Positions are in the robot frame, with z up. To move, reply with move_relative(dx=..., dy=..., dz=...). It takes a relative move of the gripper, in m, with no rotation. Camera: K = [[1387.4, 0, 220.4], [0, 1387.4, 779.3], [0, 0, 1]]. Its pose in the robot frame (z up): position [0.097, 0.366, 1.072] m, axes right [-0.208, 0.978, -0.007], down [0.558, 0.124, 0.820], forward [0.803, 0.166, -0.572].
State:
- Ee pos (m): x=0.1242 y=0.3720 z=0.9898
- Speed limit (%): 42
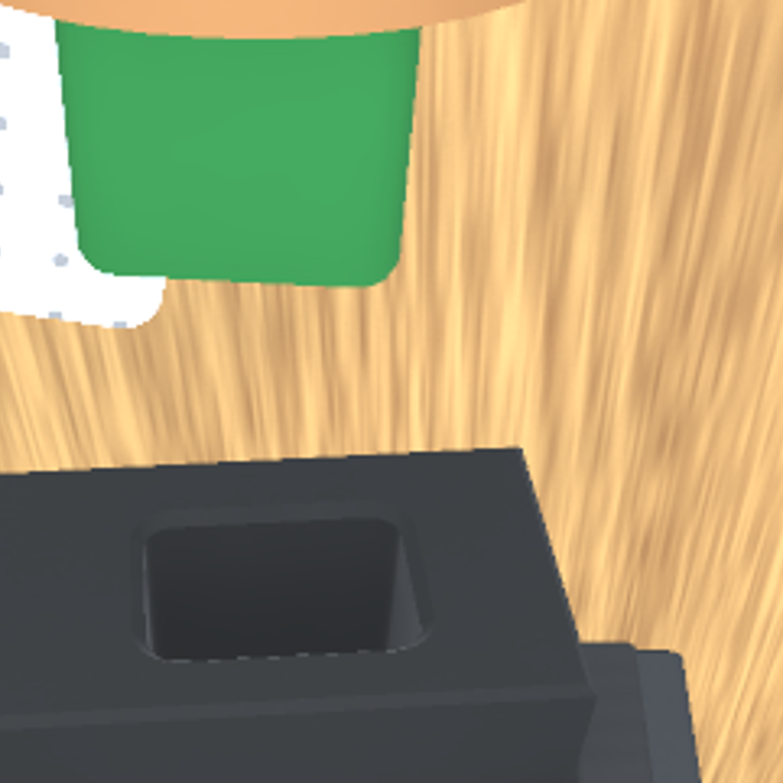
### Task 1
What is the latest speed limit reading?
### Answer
42%

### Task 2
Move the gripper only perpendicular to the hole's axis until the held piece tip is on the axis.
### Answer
move_relative(dx=-0.0009, dy=0.0023, dz=0.0065)
